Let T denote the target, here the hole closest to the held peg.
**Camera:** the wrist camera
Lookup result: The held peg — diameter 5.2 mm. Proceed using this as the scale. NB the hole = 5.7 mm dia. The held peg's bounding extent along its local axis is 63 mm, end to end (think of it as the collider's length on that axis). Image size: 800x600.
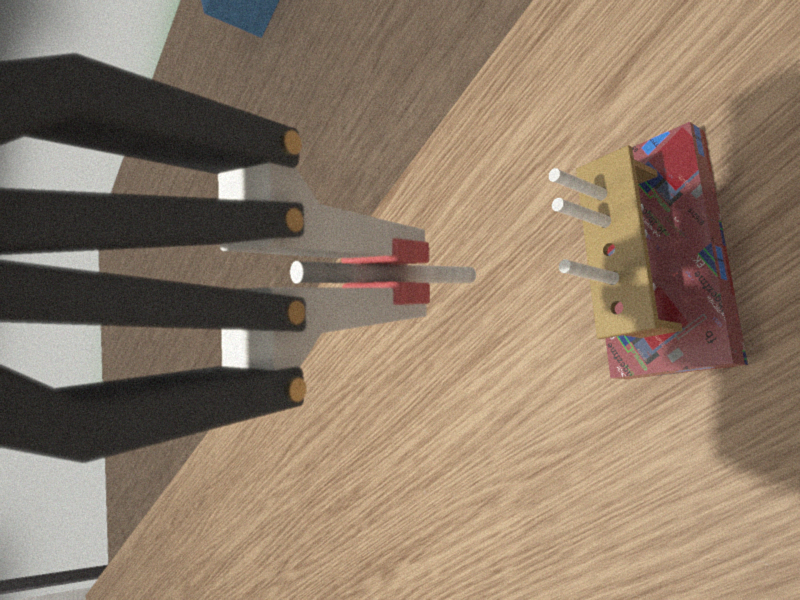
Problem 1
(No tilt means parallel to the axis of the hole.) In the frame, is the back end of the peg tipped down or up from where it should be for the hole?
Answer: down

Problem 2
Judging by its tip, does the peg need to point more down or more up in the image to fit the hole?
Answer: down

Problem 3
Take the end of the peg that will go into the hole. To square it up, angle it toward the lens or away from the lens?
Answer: Toward the lens

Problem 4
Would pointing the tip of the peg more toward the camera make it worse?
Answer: No

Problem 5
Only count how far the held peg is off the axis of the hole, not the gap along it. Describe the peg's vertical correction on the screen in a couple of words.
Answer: Move it down

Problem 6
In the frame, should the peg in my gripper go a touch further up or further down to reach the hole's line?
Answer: down

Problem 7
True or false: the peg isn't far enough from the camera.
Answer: True
